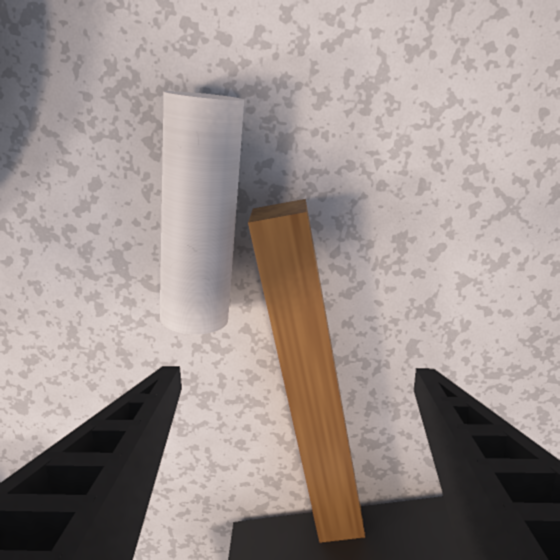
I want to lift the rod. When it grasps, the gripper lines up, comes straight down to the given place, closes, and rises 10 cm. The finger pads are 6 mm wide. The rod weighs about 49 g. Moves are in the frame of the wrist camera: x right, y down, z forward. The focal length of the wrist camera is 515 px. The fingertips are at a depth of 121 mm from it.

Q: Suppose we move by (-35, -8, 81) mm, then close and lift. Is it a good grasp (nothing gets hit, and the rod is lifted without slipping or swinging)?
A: No.
